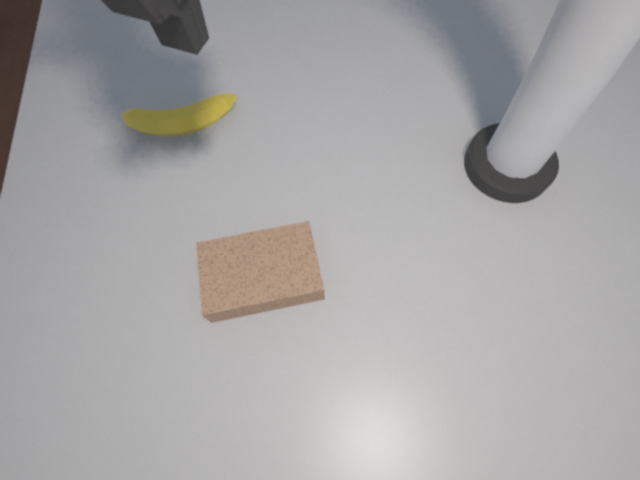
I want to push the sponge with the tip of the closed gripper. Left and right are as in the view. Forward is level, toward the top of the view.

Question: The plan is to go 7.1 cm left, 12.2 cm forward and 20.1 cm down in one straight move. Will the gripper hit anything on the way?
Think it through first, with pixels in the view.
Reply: Path of the gripper's tip: (185, 41) to (197, 122)
Height above the table: 20.3 cm to 0.2 cm
After 21.7 cm, a finger hits the banana at (187, 115).
Answer: Yes
